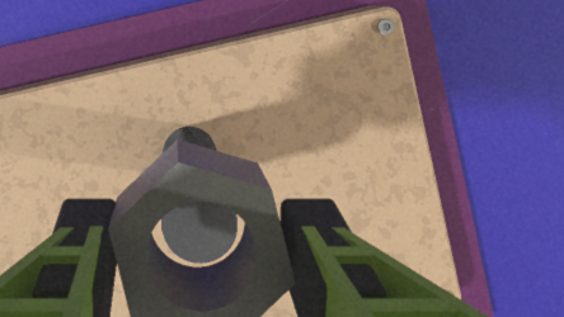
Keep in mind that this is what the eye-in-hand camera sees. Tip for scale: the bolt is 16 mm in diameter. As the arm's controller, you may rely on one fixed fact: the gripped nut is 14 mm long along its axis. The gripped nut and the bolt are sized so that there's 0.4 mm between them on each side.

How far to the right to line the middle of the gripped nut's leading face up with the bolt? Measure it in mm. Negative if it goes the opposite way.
0.3
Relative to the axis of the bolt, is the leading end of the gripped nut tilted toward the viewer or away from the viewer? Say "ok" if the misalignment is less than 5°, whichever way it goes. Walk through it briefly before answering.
Leading end at [197, 219]
10 mm back along its center line: [200, 245]
If it were straight, that would be at [200, 247]
The difference has a component of 1.9 px toward the viewer
At about 6.17 px/mm, that's 1.9 / 6.17 = 0.3 mm
Its rear end leans asin(0.3 / 10) = 2° that way, so its leading end points away from the viewer
Final answer: ok
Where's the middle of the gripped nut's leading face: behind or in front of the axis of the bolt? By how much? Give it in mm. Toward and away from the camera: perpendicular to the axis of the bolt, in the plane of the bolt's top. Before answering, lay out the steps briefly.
Leading end at [197, 219], bolt at [200, 227]
Gap along the axis ≈ 13.6 mm
Pushed straight on, it lands at [193, 190]
Its miss has a component of 37.8 px toward the viewer
Scale that way ≈ 4.85 px/mm
Offset = 37.8 / 4.85 = 7.8 mm
Final answer: in front, 7.8 mm
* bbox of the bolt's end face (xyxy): [164, 192, 235, 262]
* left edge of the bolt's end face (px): [164, 232]
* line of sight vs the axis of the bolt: 25°
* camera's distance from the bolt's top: 11.9 cm
